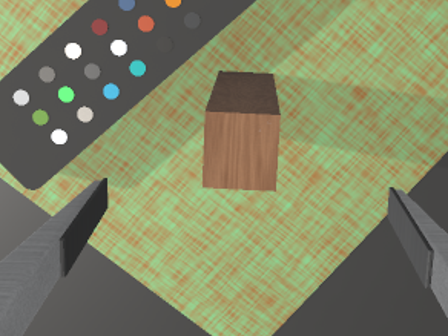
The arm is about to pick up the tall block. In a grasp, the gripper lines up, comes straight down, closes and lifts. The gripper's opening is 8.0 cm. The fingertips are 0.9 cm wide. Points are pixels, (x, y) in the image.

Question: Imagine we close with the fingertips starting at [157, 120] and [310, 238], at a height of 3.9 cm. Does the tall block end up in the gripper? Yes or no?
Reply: No
